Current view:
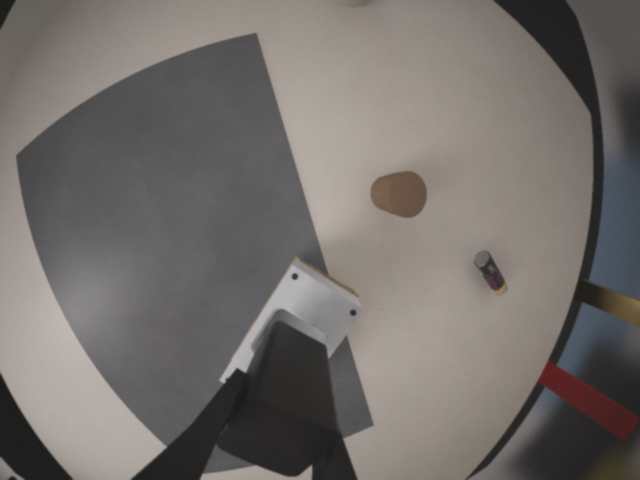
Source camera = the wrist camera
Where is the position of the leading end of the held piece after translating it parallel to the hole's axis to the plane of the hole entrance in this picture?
(291, 343)

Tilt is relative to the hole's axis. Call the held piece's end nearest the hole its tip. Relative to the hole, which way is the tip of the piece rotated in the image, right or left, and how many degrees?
Left, 2 degrees

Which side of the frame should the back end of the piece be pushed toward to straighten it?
Left

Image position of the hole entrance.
(288, 343)

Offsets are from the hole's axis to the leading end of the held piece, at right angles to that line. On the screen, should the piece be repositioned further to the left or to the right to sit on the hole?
It should be repositioned further to the left.

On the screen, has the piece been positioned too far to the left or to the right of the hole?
It has been positioned too far to the right.

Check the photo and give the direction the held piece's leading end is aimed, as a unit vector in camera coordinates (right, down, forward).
[-0.04, -0.05, 1.00]

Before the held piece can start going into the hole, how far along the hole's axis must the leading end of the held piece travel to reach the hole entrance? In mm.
18 mm

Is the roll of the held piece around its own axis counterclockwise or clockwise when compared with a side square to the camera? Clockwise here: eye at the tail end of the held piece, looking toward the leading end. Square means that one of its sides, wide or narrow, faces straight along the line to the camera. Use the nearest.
Clockwise

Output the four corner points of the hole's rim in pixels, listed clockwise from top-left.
(278, 306), (328, 336), (298, 376), (250, 349)

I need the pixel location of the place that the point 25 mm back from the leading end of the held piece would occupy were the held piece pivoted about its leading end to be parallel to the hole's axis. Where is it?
(283, 376)

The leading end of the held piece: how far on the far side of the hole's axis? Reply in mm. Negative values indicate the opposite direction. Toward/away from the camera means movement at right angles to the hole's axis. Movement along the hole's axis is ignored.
-1
